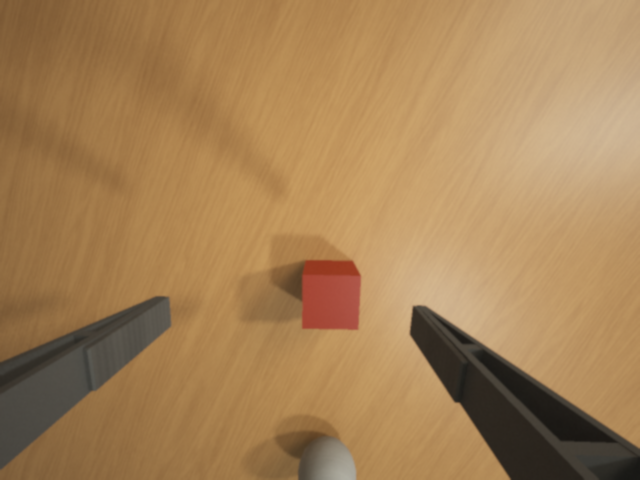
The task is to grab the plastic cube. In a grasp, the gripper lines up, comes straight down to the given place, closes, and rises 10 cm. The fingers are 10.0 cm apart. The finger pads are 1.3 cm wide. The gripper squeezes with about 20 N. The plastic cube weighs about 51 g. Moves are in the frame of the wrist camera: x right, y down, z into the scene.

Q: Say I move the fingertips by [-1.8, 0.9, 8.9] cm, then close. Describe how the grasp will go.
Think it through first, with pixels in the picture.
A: Open fingertips: [218, 288] and [344, 293]
Their height above the table: 0.9 cm
Way in: a finger hits the plastic cube at [350, 301].
Answer: A finger hits the plastic cube on the way in.

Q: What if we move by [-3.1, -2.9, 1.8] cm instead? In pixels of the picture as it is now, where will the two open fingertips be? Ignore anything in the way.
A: [132, 240] and [333, 248]

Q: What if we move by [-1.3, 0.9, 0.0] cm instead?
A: [140, 333] and [379, 341]

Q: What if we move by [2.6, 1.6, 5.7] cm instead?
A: [265, 309] and [416, 314]

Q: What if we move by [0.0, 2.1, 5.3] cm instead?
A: [223, 318] and [378, 323]

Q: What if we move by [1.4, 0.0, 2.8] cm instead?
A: [230, 295] and [415, 301]

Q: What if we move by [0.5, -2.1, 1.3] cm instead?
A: [200, 257] and [410, 265]

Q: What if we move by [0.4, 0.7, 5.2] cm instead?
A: [228, 298] and [384, 303]
